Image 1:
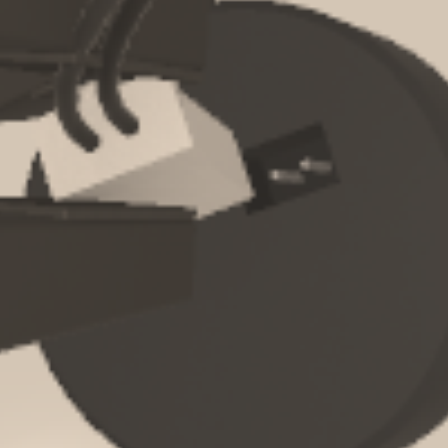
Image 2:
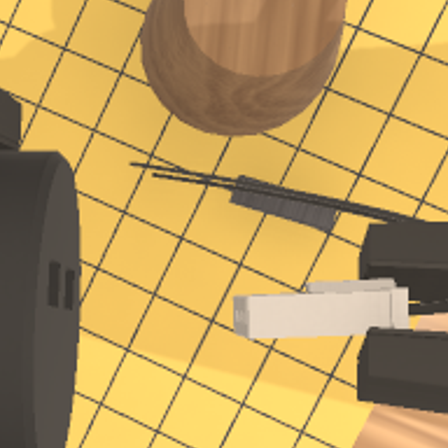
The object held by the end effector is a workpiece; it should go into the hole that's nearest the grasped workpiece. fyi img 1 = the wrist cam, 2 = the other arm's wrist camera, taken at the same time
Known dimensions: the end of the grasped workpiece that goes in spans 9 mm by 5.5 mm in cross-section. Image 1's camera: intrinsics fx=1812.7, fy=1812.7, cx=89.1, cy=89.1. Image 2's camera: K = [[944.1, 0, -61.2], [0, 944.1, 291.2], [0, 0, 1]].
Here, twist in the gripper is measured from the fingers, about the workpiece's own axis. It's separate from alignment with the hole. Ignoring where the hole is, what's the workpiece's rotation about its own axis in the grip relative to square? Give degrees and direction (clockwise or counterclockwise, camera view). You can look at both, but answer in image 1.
25.0° counterclockwise

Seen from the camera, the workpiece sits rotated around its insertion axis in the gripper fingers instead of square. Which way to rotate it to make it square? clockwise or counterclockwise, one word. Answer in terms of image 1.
clockwise

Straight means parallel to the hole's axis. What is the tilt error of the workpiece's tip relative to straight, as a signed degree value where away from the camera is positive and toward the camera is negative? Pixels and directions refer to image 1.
+5.6°

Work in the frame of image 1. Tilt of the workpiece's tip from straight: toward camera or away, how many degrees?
Away, 5.6°

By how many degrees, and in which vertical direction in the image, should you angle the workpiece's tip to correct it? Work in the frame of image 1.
8.6° up

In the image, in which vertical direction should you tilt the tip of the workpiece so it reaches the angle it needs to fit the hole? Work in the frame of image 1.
Up

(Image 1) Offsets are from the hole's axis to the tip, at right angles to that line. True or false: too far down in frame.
True

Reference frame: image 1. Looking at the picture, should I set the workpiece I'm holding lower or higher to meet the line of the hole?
higher

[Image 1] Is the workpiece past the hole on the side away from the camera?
No

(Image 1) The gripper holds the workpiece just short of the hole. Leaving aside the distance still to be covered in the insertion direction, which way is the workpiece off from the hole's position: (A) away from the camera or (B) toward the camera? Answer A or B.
B
